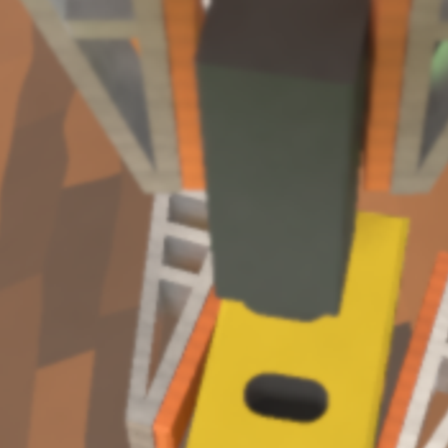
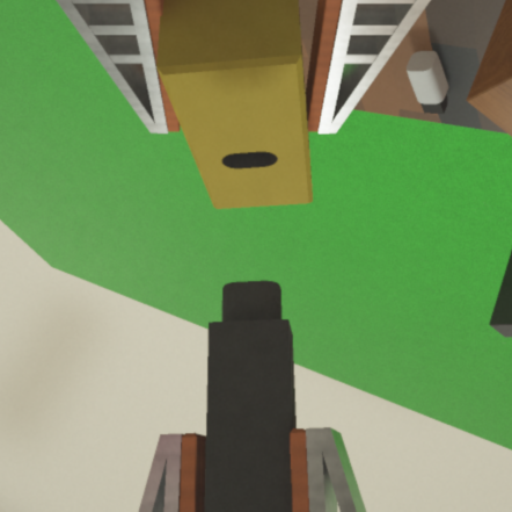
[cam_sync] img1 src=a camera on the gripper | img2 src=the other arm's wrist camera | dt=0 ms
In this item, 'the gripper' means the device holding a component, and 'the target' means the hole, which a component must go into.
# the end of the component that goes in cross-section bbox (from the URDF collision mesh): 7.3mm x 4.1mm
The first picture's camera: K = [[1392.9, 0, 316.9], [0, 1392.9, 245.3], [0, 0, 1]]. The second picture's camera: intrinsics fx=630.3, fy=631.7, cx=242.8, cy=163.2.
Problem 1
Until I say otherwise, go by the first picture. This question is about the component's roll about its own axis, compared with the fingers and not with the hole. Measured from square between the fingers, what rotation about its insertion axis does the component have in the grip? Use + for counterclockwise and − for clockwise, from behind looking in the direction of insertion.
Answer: -10°

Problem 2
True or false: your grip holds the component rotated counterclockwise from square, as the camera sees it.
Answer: False
